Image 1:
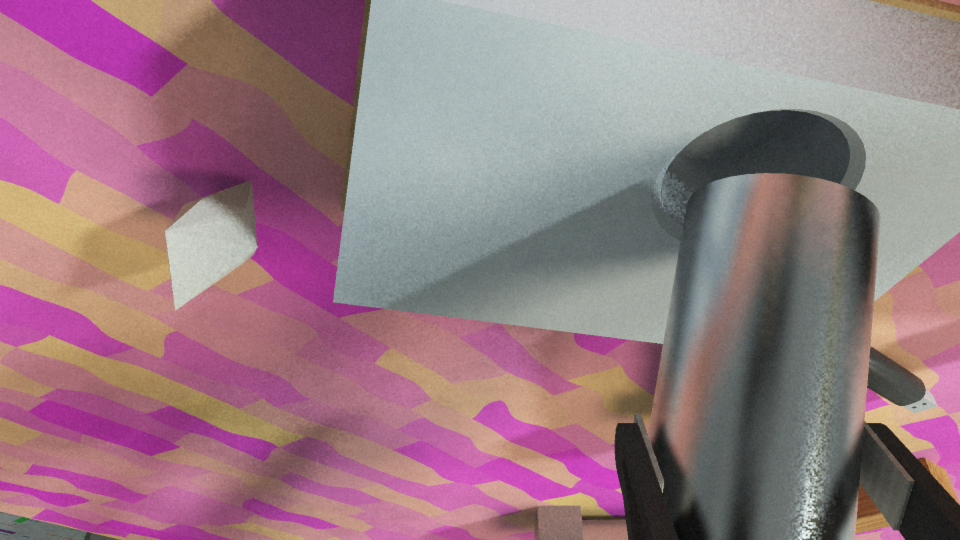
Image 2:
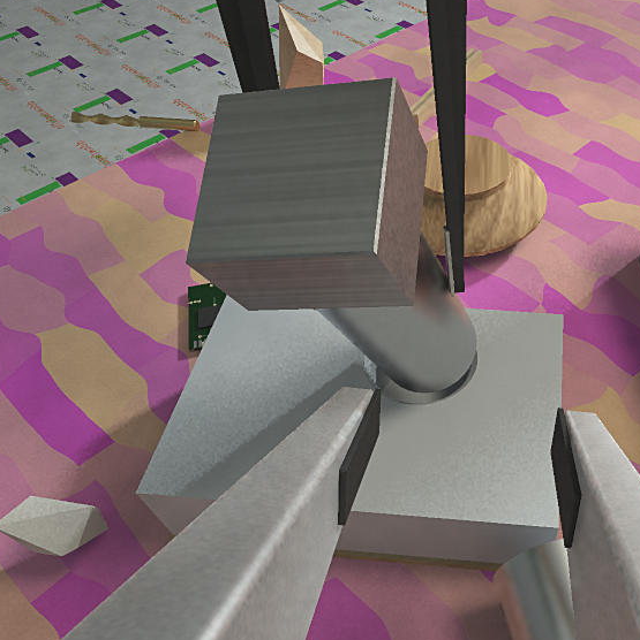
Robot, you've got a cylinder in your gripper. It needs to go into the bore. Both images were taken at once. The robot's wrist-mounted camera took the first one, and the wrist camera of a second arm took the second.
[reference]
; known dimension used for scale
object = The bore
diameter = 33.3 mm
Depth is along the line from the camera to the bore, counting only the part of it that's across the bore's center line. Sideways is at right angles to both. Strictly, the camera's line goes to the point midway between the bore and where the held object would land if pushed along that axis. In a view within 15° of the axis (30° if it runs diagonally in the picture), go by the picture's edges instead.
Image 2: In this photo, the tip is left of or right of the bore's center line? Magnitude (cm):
0.28 cm right
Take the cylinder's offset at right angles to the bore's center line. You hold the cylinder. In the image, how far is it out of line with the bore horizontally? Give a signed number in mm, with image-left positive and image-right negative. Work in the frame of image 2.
-2.8 mm
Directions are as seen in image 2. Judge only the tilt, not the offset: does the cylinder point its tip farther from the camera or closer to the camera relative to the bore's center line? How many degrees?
18.6° farther
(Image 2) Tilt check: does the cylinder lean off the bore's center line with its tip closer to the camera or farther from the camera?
Farther
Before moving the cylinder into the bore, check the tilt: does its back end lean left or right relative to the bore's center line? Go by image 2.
Left
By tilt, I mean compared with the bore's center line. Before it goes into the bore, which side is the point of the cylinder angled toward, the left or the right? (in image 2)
It's angled toward the right.
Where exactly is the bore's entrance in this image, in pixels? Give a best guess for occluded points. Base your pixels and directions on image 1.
(755, 187)
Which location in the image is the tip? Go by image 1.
(778, 216)
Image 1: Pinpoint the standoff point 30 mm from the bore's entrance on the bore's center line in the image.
(798, 327)
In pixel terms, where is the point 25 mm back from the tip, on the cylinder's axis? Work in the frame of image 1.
(761, 351)
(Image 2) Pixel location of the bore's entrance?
(420, 358)
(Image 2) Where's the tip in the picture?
(427, 345)
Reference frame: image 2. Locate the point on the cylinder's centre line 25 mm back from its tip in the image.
(404, 314)
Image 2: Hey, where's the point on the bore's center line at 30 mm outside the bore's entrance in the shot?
(412, 292)
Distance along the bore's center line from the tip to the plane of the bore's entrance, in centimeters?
0.66 cm
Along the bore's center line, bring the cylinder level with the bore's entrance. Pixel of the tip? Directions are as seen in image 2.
(429, 358)
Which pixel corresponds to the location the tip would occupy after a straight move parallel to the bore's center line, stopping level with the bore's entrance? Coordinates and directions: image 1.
(769, 188)
